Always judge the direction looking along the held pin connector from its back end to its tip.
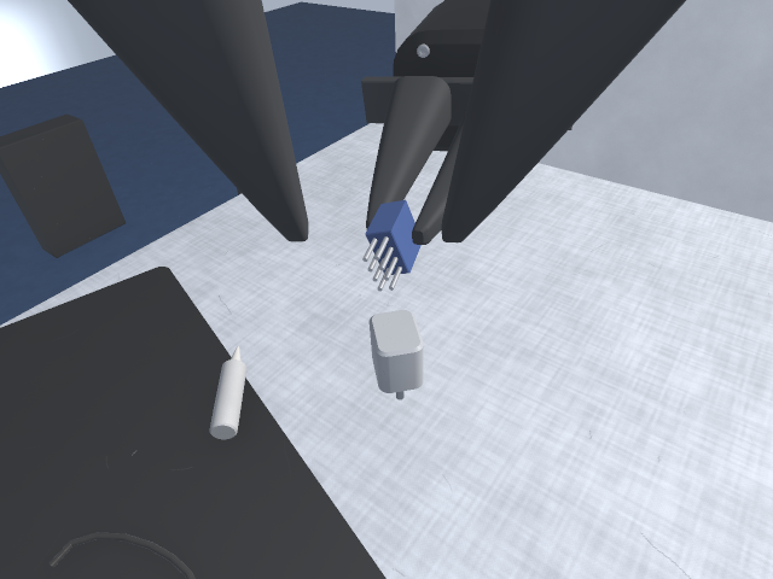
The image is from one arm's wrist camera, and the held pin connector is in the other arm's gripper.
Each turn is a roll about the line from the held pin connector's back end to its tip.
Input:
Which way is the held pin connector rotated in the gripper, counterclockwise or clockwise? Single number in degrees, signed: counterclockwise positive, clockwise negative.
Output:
-15
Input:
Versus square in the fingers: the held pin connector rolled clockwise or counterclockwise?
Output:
Clockwise
